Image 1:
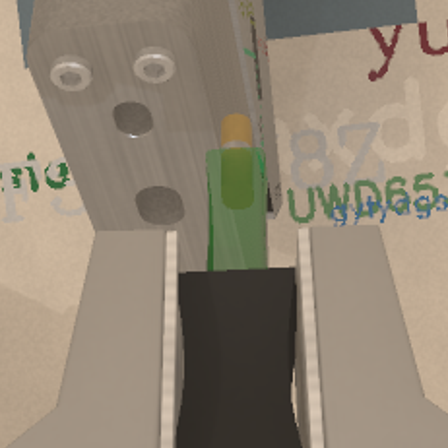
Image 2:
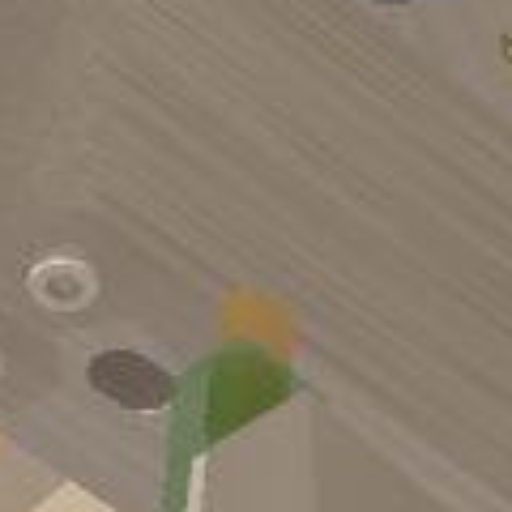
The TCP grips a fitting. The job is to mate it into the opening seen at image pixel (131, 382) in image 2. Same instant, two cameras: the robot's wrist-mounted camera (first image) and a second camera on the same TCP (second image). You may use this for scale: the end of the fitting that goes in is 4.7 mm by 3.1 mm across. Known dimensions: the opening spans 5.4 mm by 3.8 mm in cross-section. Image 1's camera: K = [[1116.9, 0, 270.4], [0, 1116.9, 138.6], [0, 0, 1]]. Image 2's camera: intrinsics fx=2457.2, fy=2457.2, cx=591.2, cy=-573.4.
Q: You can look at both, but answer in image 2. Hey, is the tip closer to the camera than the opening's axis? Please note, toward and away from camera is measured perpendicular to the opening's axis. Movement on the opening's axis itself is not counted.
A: Yes
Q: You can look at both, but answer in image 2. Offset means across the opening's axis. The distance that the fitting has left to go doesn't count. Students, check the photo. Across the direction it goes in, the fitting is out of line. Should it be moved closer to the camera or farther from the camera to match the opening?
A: Farther
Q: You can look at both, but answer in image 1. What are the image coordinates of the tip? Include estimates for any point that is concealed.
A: (236, 128)
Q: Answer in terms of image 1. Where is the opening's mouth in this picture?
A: (133, 119)
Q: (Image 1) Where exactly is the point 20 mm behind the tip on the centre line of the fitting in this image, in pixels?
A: (238, 297)
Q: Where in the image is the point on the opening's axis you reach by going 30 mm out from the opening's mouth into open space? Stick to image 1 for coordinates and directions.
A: (117, 384)
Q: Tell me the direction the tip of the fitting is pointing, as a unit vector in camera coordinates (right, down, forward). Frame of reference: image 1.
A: [-0.03, -0.77, 0.64]
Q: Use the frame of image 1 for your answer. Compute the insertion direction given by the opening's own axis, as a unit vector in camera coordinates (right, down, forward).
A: [-0.03, -0.77, 0.64]
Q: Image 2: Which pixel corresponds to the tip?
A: (258, 315)
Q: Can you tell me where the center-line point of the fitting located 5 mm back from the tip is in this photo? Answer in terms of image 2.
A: (250, 386)
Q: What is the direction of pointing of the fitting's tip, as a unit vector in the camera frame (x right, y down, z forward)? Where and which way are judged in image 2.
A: [-0.03, -0.44, 0.90]
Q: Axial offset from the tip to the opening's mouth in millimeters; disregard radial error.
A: 2.3 mm
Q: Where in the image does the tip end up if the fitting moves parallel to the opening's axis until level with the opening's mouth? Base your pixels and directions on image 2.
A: (261, 285)
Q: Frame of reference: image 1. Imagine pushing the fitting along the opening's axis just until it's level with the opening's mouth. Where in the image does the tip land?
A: (236, 111)
